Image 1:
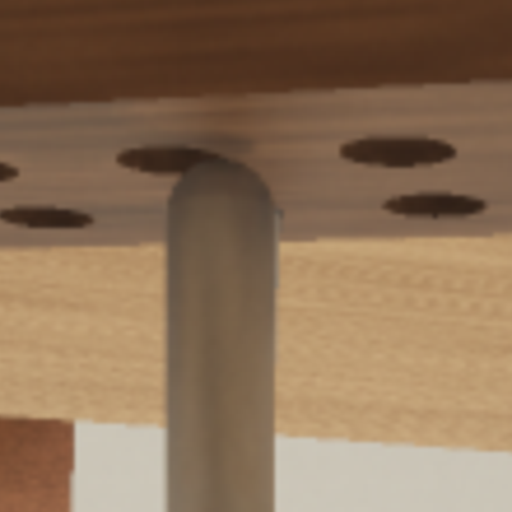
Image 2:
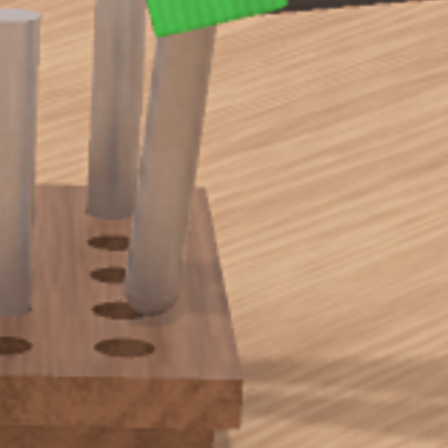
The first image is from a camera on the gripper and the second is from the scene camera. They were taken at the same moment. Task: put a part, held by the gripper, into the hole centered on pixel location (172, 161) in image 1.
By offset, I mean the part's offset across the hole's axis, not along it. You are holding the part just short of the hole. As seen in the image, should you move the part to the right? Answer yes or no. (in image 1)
No
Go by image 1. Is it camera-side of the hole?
Yes.
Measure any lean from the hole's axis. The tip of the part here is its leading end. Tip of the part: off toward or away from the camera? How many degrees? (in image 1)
Away, 5°
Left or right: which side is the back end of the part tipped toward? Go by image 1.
Right
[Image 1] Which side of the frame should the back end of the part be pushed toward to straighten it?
Left
